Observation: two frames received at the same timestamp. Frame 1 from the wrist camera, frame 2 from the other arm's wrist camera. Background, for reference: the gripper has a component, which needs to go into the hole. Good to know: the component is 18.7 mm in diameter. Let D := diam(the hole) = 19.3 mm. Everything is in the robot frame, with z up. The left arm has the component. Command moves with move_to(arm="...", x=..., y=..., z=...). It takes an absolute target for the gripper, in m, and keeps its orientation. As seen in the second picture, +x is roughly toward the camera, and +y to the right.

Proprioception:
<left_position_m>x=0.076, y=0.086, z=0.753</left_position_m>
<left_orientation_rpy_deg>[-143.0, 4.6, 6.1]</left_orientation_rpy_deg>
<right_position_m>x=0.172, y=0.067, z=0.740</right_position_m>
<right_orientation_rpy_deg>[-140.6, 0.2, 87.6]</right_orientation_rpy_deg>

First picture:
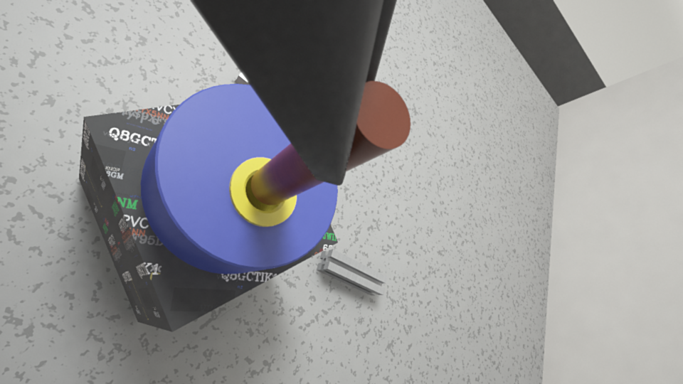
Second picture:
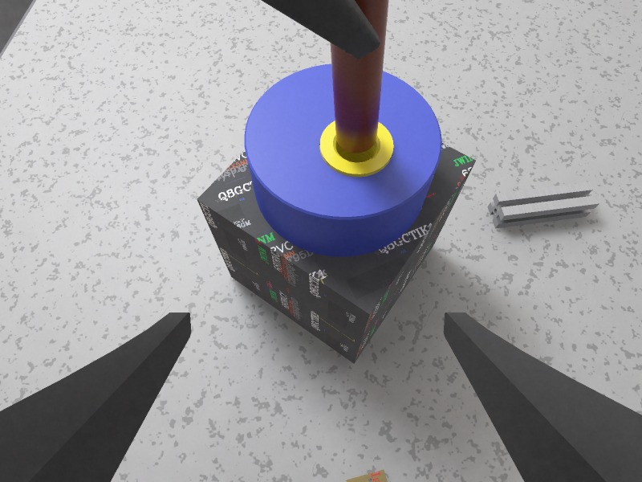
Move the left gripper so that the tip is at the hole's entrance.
move_to(arm="left", x=0.078, y=0.086, z=0.749)
